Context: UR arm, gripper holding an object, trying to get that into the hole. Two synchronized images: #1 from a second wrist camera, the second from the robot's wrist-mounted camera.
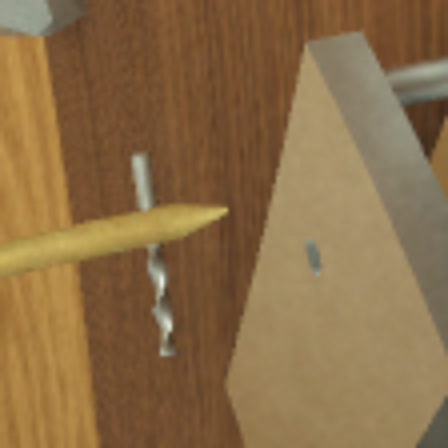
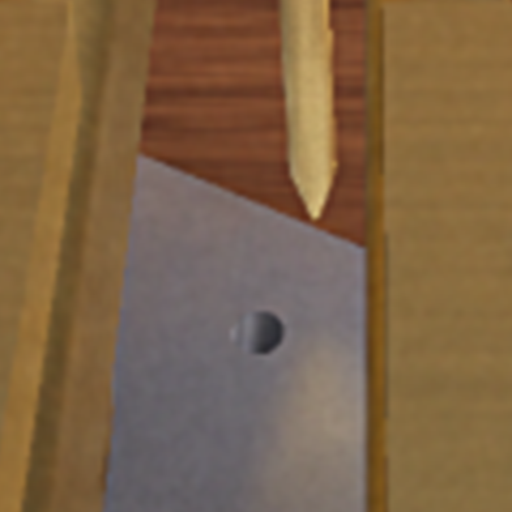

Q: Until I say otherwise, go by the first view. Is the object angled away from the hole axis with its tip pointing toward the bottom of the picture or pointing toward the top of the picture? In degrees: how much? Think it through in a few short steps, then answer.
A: Tip at (227, 209)
20 mm back along its center line: (85, 241)
If it were straight, that would be at (86, 241)
The difference has a component of 1.0 px toward the top of the picture
At about 7.57 px/mm, that's 1.0 / 7.57 = 0.1 mm
Its tail end leans asin(0.1 / 20) = 0° that way
=> 0°
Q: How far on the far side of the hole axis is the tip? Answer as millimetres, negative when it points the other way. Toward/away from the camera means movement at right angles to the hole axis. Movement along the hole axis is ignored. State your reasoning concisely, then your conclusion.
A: The first view: tip at (227, 209), hole at (313, 256)
The second view: tip at (315, 216), hole at (258, 332)
Let g be the gap along the axis, d the offset away from the first view's camera, and s the offset downward in the first view
s ≈ -8.7 mm
In the first view it looks 9.9 mm out along the axis: 0.95 g + 0.32 d + 0.01 s = 9.9
In the second view it looks 10.8 mm out along the axis: 0.59 g + 0.7 d - 0.4 s = 10.8
Solving: g = 9.8 mm, d = 2.2 mm
=> 2.2
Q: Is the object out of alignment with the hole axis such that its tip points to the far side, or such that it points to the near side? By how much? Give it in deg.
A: 3° to the near side
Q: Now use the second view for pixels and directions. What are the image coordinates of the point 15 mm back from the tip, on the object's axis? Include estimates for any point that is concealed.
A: (309, 111)
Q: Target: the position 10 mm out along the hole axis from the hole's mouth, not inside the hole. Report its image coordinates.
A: (255, 270)
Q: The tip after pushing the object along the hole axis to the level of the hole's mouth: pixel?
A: (316, 277)
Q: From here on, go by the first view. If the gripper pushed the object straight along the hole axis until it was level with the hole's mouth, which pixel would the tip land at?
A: (294, 194)
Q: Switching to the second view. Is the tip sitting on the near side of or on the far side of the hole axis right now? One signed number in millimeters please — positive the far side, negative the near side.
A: 6.4
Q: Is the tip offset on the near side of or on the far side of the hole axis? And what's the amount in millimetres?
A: 6.4 mm to the far side
